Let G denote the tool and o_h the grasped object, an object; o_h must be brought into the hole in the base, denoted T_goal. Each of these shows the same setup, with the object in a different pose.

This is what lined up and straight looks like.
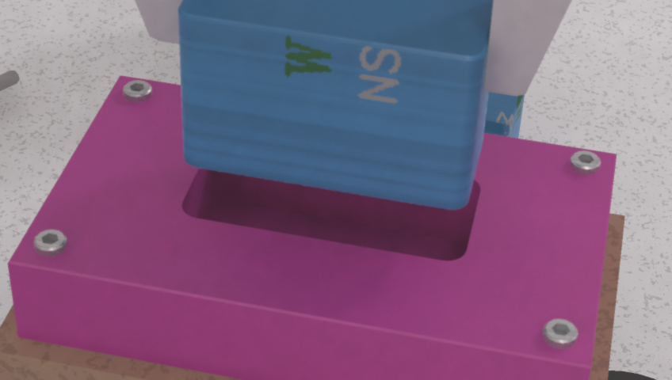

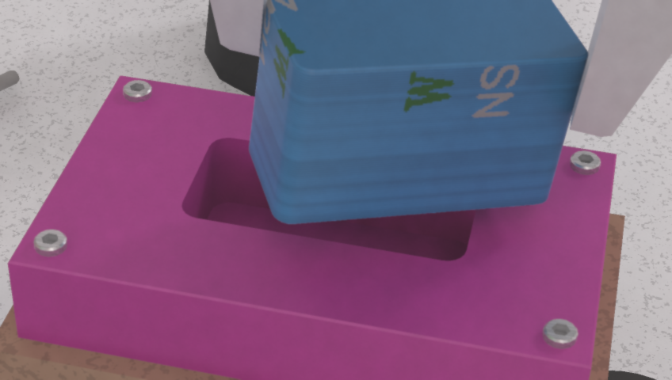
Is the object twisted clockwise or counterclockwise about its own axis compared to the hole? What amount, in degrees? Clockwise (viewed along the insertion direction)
Counterclockwise, 28°
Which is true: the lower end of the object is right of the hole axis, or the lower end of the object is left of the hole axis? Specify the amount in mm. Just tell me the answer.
Right, 11 mm
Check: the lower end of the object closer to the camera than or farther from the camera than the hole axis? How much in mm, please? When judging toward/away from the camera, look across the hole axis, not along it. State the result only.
Closer, 3 mm
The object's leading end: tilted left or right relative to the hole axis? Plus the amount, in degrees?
Left, 6°
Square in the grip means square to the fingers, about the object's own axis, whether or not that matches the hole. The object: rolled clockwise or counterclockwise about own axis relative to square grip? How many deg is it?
Counterclockwise, 28°
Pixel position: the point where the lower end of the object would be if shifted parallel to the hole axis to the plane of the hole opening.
[395, 209]
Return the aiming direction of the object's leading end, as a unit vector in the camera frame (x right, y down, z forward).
[-0.13, 0.78, 0.62]

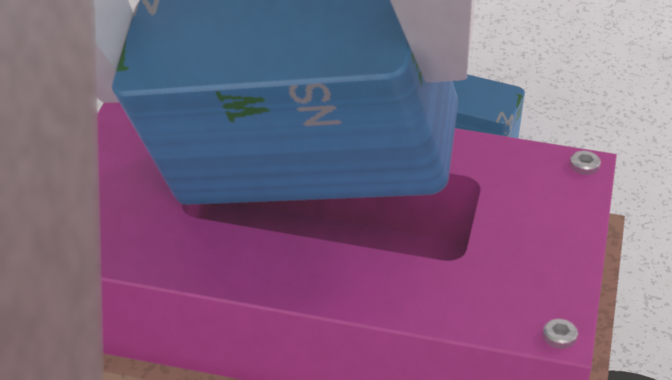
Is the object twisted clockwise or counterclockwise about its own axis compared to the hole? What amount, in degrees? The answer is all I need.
Counterclockwise, 2°
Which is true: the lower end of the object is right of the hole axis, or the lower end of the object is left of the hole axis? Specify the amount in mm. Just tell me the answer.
Left, 3 mm
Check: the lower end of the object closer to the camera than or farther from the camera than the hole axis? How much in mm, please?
Farther, 2 mm
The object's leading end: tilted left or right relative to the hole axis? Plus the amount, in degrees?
Right, 17°
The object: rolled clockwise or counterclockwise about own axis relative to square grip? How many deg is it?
0°
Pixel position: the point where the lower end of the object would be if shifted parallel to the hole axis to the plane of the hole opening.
[314, 189]
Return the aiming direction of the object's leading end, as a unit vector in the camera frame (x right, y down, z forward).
[0.26, 0.59, 0.76]

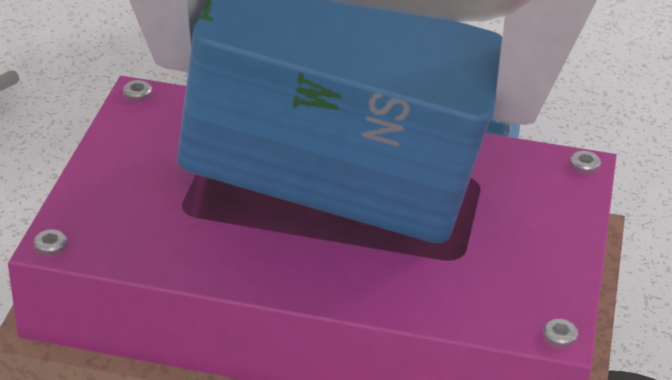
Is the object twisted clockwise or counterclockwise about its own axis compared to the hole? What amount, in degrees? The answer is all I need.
0°
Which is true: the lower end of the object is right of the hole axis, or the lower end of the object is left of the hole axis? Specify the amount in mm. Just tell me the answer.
Left, 2 mm
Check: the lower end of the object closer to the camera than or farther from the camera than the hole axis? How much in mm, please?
Farther, 3 mm
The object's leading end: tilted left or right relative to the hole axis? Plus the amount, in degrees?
Left, 8°
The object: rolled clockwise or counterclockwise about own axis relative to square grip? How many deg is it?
0°
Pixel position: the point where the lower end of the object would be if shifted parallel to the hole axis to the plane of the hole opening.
[323, 186]
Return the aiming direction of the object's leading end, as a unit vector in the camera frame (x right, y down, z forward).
[-0.16, 0.68, 0.72]

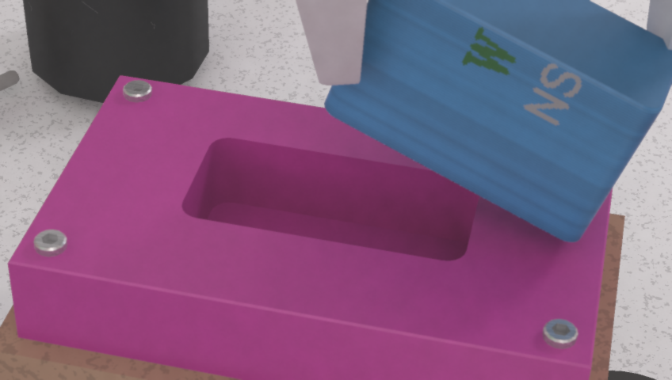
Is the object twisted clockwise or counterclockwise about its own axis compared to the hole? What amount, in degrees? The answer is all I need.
Clockwise, 9°
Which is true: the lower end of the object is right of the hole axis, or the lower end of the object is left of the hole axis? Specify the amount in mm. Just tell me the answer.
Right, 22 mm
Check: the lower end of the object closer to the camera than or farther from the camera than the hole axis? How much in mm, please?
Farther, 4 mm
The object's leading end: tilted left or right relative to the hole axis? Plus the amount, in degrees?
Left, 17°
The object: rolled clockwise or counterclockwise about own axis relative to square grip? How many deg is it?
Clockwise, 31°
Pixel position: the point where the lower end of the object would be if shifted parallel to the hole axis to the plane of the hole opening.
[459, 192]
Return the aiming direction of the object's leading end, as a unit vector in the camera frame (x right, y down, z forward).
[-0.32, 0.70, 0.64]

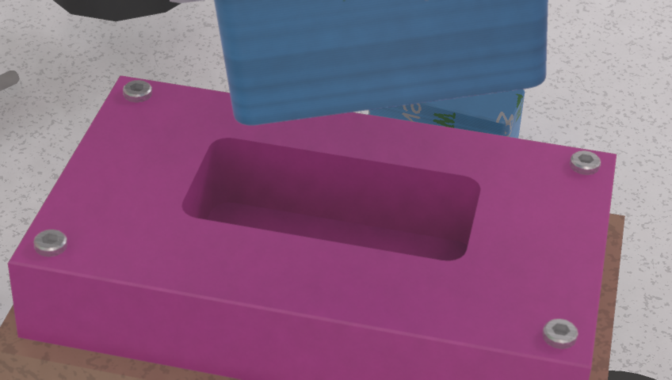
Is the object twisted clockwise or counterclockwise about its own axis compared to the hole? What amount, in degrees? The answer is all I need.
Counterclockwise, 19°
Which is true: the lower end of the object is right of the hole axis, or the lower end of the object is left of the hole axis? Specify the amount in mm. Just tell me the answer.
Right, 7 mm
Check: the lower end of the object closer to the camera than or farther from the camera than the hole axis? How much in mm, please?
Closer, 6 mm
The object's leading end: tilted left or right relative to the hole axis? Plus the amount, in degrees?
Right, 6°
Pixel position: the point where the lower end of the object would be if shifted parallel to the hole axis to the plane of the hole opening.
[372, 219]
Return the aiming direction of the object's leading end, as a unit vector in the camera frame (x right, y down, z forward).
[0.08, 0.71, 0.70]

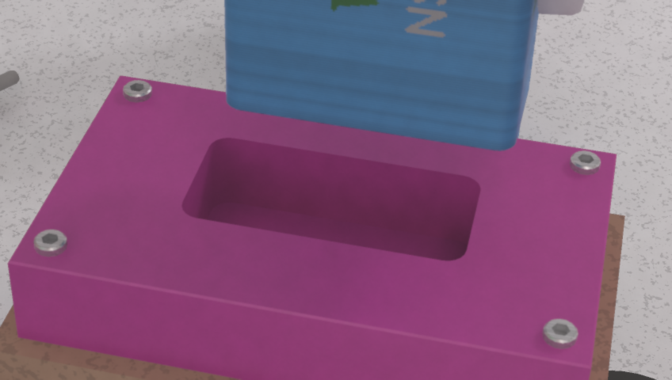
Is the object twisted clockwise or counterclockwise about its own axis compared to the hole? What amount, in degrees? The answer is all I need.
Clockwise, 1°
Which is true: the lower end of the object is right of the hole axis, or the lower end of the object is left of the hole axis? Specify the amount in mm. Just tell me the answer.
Right, 7 mm
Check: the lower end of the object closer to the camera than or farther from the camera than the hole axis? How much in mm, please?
Farther, 4 mm
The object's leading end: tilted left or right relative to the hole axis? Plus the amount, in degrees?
0°
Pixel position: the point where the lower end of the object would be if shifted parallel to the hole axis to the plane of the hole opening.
[373, 185]
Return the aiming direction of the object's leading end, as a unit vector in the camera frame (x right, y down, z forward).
[-0.03, 0.80, 0.60]
